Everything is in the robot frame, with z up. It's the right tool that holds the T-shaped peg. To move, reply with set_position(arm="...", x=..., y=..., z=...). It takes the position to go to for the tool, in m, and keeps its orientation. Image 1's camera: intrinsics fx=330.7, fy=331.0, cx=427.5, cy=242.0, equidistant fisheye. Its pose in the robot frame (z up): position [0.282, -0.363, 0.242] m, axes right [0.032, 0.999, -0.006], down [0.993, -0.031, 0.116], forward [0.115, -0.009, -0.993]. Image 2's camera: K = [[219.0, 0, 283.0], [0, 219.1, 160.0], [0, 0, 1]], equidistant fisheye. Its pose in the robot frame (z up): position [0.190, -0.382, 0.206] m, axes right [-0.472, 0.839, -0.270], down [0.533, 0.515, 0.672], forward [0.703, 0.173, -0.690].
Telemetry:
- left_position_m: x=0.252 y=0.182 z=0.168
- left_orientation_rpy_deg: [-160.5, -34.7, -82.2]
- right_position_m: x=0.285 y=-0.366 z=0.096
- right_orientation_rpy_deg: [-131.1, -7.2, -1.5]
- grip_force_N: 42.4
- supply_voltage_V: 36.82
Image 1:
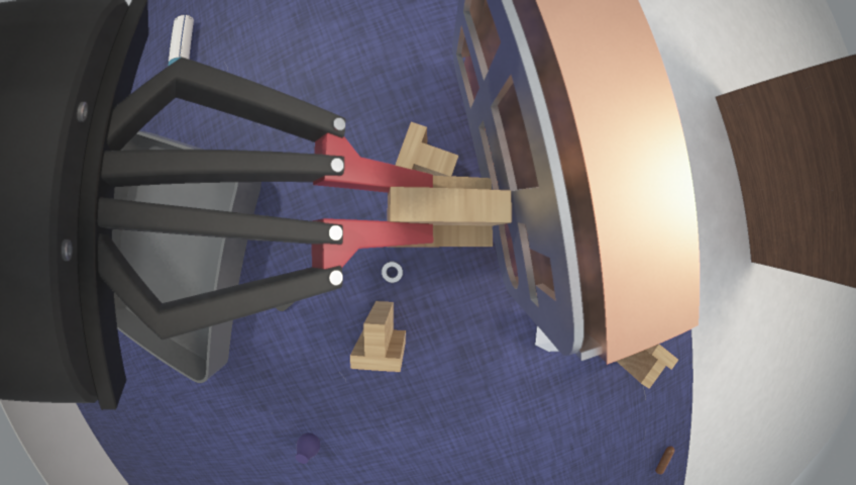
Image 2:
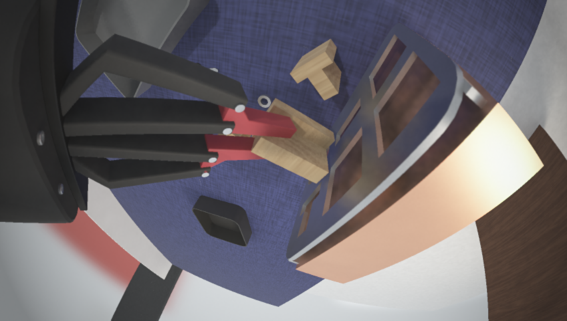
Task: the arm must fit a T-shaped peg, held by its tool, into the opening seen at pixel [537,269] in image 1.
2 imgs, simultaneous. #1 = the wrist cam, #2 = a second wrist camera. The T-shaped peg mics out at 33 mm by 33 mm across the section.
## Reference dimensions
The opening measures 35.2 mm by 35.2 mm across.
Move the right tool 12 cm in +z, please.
set_position(arm="right", x=0.285, y=-0.366, z=0.216)
